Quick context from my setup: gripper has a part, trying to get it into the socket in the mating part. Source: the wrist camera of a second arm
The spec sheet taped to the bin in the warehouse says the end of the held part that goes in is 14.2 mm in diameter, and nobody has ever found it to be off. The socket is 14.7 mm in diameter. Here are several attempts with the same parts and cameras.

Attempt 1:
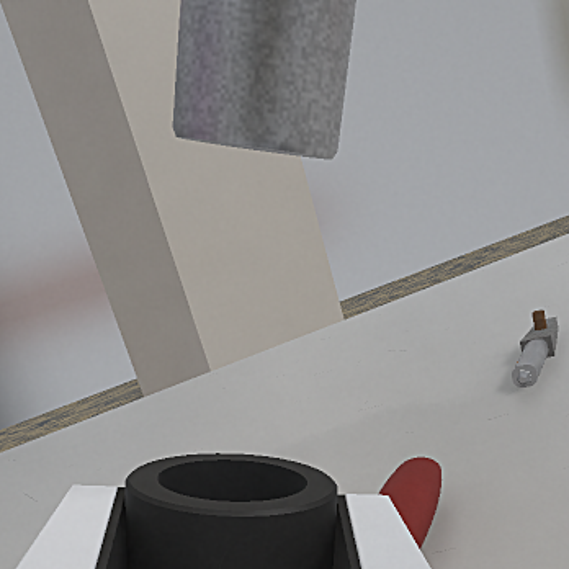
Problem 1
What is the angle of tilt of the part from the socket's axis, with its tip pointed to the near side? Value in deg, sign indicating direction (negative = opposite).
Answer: -1
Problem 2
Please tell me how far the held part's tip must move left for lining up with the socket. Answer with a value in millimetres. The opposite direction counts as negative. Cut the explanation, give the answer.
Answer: 1.3
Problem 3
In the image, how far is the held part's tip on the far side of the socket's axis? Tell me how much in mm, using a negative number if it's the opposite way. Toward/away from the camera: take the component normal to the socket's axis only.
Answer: -1.0
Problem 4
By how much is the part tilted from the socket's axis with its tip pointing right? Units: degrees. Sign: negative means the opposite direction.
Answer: -4
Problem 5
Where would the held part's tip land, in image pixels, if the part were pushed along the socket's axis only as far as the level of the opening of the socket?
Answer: (245, 482)
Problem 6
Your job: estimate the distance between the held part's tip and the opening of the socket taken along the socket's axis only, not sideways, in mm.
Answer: 29.7 mm

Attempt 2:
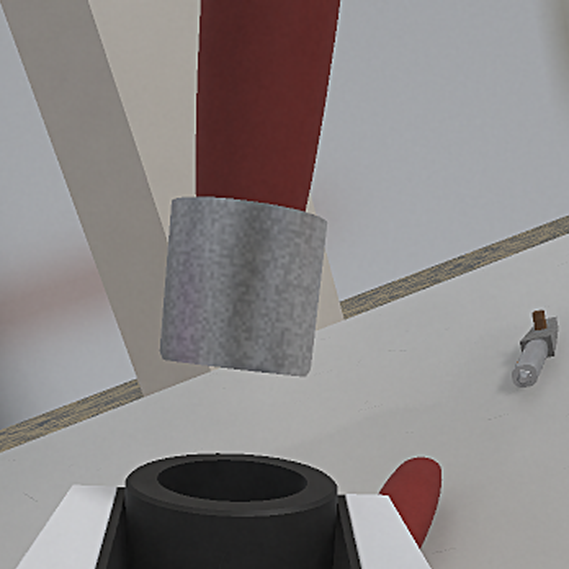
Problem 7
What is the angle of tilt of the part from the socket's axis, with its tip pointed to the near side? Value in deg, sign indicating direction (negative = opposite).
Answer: 9
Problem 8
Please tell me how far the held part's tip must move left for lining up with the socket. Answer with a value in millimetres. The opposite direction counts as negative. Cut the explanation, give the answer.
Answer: 0.0
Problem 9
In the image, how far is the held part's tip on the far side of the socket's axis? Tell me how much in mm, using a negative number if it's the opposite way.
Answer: -0.2
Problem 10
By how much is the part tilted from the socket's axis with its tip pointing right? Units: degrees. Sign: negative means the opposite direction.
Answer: -4
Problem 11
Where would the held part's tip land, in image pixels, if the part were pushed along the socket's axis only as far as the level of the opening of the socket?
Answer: (232, 479)
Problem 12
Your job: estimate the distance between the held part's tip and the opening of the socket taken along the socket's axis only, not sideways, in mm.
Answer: 10.8 mm

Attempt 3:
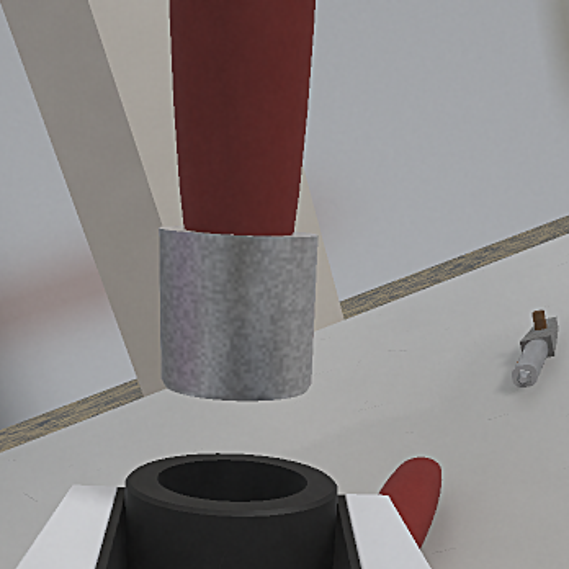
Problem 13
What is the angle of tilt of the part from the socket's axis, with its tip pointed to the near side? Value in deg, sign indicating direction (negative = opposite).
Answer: 0
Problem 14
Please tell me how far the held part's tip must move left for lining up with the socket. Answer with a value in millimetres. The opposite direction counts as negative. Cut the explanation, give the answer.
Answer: 0.2
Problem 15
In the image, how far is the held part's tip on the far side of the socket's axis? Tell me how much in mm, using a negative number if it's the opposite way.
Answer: 0.1
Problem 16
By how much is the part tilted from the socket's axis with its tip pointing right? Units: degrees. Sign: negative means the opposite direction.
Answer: 0
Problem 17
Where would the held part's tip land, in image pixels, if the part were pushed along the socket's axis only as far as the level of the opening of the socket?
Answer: (234, 479)
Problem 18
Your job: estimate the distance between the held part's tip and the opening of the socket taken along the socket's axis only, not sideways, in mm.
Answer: 9.1 mm

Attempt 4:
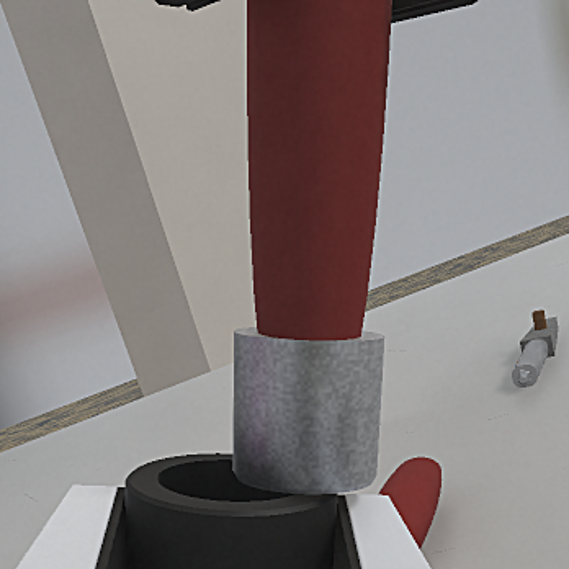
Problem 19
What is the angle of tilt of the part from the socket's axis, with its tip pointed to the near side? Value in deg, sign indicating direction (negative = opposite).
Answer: 3
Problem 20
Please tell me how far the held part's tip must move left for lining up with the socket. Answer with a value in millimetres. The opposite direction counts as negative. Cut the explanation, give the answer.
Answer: 7.1
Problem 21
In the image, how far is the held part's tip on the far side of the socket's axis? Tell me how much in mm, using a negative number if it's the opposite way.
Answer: 0.2
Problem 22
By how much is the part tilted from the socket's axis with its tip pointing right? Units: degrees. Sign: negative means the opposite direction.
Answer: 1
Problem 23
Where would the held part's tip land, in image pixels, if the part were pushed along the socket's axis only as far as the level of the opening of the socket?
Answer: (304, 481)
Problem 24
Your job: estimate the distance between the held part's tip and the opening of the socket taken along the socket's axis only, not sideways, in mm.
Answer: 0.5 mm

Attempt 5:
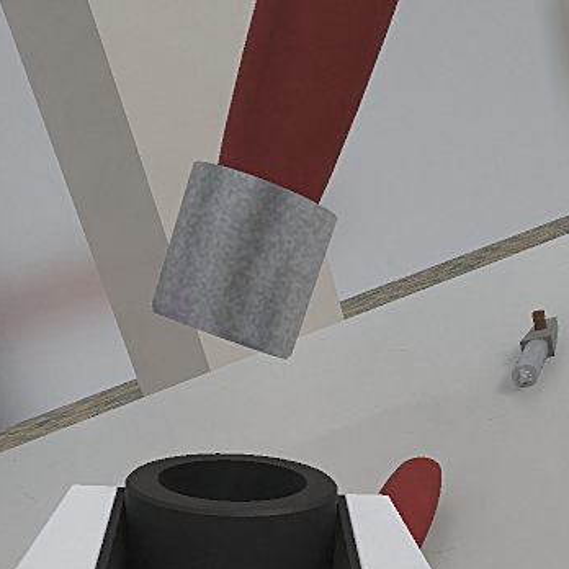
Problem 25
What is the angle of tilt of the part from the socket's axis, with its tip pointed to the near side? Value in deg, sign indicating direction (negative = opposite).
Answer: 7
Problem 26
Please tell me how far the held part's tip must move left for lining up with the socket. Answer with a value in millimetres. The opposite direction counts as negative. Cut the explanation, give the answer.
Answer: -1.5
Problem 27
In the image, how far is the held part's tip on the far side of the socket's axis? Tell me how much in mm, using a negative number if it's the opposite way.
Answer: 3.9
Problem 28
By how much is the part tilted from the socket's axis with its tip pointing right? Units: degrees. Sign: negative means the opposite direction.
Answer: -17
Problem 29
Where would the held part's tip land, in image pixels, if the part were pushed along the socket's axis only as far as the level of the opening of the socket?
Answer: (218, 468)
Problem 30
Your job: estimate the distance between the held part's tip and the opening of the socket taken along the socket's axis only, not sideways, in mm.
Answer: 13.2 mm

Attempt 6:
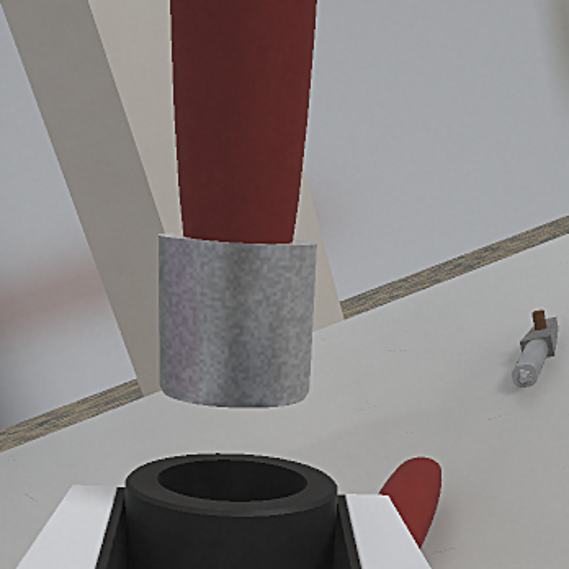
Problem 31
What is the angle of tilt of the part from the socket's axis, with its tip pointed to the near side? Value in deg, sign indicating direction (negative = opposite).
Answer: 0
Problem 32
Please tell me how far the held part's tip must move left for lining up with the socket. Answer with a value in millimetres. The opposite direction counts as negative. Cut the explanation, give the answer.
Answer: 0.0
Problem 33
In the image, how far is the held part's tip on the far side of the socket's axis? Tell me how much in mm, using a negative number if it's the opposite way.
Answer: 0.0
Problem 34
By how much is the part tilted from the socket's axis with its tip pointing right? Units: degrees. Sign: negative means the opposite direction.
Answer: 0
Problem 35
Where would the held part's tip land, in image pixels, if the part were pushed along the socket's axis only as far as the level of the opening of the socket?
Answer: (232, 479)
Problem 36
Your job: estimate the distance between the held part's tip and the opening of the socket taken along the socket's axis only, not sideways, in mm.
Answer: 8.5 mm
